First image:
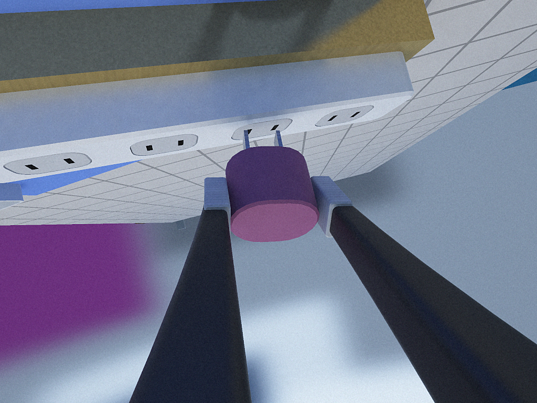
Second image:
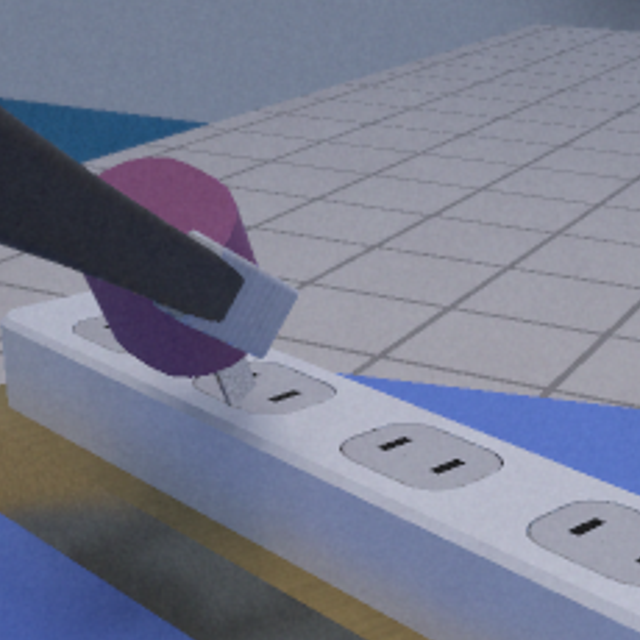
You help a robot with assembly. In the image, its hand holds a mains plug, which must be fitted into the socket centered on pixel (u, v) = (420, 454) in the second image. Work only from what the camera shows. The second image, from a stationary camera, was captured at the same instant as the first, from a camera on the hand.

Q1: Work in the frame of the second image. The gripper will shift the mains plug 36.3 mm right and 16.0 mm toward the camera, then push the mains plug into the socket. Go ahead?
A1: Not yet. Swing the mains plug's rear end 12° right and 30° away from the camera, pivoting on its tip. Roll it 2° clockwise, as seen from its rear end. Then make that move, and push it straight in.
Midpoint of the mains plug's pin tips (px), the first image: [260, 135]
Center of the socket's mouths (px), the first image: [165, 145]
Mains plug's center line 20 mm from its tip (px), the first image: [266, 173]
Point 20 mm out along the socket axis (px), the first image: [176, 192]
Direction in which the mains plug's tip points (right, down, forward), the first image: [-0.12, -0.80, 0.59]
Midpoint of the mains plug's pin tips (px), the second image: [218, 380]
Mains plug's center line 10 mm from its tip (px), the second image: [203, 345]
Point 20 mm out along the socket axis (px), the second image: [426, 346]
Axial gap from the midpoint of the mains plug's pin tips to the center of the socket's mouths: 7.1 mm
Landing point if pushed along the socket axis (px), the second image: [219, 416]
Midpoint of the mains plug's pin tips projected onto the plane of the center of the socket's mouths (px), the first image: [256, 118]

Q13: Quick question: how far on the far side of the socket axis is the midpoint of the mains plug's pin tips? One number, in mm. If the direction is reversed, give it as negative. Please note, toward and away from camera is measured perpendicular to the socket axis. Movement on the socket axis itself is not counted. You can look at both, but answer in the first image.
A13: -9.5

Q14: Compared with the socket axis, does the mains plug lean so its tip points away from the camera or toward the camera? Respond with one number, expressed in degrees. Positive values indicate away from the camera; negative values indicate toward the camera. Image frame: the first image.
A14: +32

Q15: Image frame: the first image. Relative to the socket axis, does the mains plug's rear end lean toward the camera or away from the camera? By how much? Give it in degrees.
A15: Toward, 32°
